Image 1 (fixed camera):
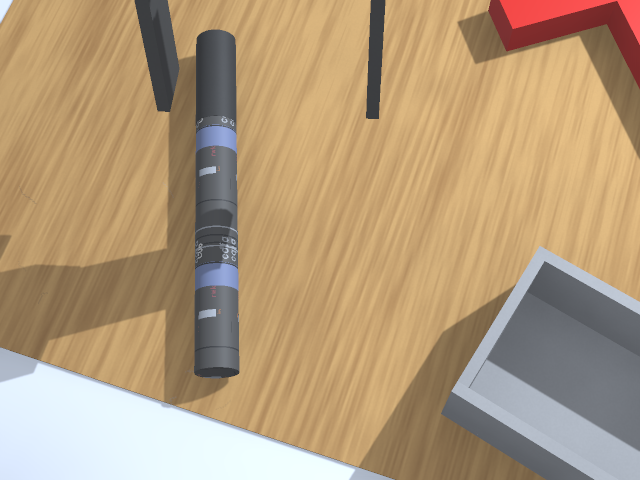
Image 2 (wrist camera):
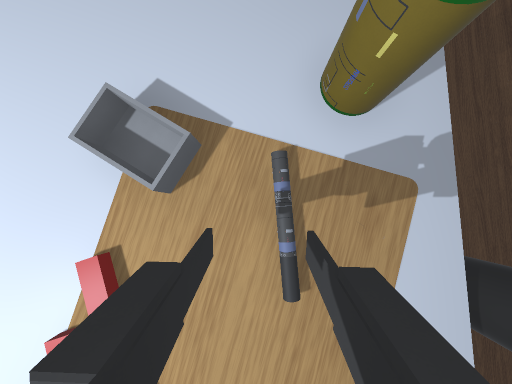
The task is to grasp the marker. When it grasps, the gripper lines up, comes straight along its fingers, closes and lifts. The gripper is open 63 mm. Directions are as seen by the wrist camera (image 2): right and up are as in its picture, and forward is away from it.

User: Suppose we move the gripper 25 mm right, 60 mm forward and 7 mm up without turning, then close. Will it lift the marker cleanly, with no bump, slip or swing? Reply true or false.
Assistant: true
